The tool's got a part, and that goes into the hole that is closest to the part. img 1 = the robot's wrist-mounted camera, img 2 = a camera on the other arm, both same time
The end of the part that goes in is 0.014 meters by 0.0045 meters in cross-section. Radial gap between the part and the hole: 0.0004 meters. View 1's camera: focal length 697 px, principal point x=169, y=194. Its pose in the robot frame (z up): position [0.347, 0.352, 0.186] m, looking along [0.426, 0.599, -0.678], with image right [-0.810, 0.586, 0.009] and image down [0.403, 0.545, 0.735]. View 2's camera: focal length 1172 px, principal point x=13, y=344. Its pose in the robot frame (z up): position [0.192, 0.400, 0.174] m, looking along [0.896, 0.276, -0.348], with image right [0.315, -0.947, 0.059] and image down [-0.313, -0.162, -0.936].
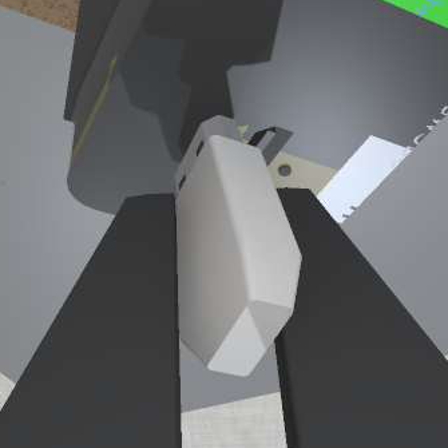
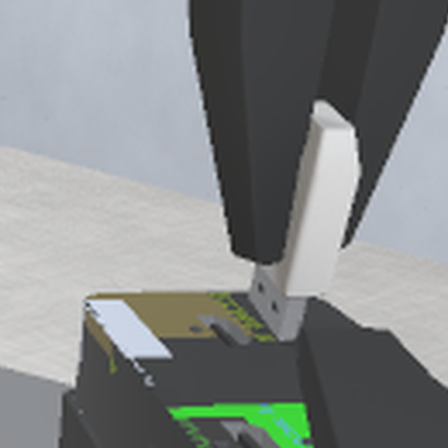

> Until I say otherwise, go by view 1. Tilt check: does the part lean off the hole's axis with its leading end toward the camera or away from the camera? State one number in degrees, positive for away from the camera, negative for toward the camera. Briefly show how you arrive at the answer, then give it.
If it were straight, the part would be seen about 44° from end-on
It's seen about 34° from end-on
Its rear end leans 44 - 34 = 10° toward the camera, so its leading end points away from the camera
So: 10
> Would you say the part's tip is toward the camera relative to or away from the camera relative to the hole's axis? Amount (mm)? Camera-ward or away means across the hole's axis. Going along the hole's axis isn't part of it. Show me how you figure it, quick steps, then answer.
View 1: leading end at x=200, y=153, hole at x=254, y=160
View 2: leading end at x=275, y=319, hole at x=226, y=329
Let g be the gap along the axis, d the offset away from view 1's camera, and s the offset to the right in view 1
s ≈ -7.9 mm
In view 1 it looks -2.1 mm out along the axis: 0.71 g + 0.71 d + 0.04 s = -2.1
In view 2 it looks 7.9 mm across the axis (right is positive): -0.82 d - 0.57 s = 7.9
Solving: g = 1.6 mm, d = -4.1 mm
So: Toward, 4.1 mm
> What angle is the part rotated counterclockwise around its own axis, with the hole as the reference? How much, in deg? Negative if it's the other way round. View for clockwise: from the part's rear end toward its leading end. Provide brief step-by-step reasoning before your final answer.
Across its leading end, its midline runs from x=187, y=149 to x=214, y=157
Matched to the hole, that would run from x=187, y=149 to x=214, y=157
So it's rolled about 0°
So: 0
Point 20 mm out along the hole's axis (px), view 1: x=267, y=264
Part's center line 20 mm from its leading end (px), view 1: x=223, y=240
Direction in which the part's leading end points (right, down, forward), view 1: [-0.11, -0.59, 0.80]
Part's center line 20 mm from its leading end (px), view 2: x=300, y=212
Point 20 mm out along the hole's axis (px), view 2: x=241, y=213
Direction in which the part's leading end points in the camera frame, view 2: [-0.09, 0.84, 0.53]
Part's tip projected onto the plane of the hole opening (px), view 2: x=273, y=327
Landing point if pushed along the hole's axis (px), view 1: x=200, y=146
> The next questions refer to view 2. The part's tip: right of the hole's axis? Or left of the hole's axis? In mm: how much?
Right, 7.8 mm
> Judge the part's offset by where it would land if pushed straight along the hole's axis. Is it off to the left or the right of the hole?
right
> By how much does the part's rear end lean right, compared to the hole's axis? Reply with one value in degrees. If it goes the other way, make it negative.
4
